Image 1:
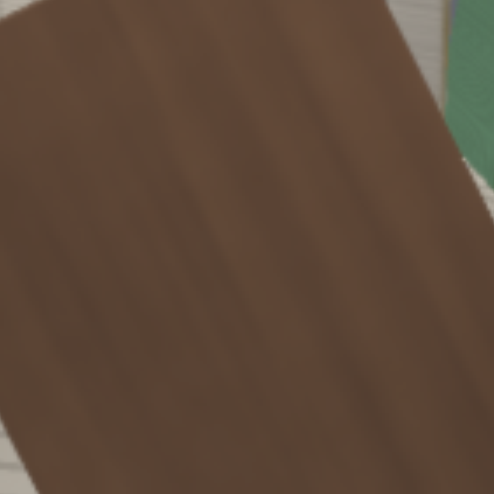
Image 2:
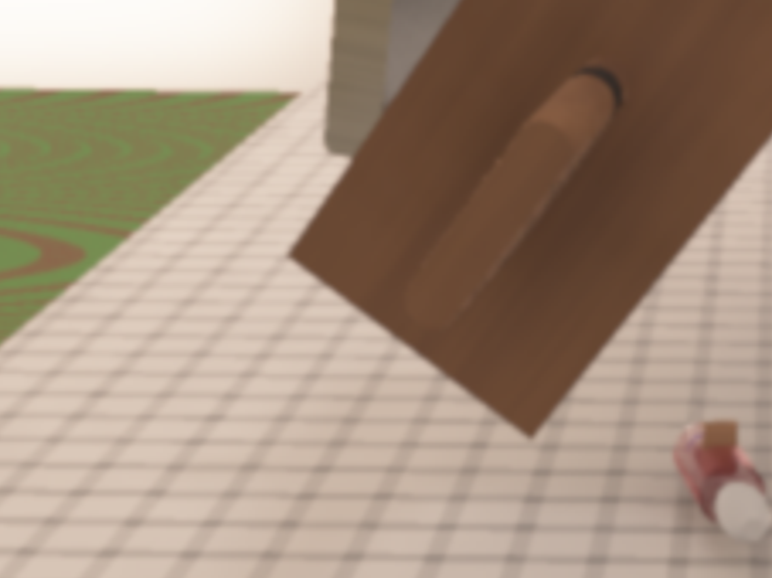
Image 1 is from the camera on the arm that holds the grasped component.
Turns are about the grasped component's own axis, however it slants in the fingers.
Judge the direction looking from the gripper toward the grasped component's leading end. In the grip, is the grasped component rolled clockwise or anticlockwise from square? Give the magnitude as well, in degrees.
28° anticlockwise

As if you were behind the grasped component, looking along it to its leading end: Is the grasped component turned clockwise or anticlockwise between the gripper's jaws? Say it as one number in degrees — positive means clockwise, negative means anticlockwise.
-28

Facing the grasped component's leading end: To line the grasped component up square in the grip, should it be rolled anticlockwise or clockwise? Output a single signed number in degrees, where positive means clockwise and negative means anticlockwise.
-28
